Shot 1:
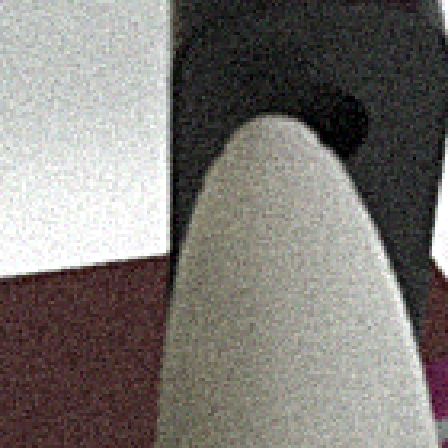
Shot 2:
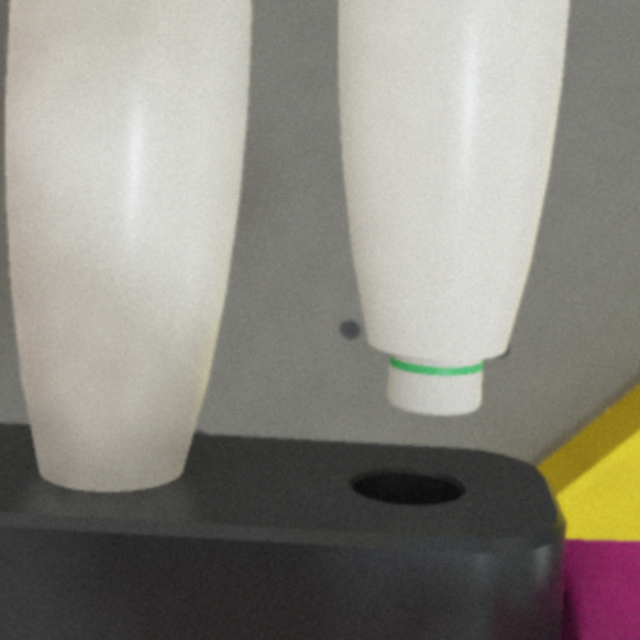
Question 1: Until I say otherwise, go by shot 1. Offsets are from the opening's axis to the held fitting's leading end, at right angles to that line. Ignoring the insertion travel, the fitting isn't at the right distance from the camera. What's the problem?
It's too close to the camera.
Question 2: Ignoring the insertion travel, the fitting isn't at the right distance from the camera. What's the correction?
Move it farther from the camera.
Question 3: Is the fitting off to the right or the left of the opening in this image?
The left
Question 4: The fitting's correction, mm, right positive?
3.9 mm
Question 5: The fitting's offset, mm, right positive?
-3.9 mm
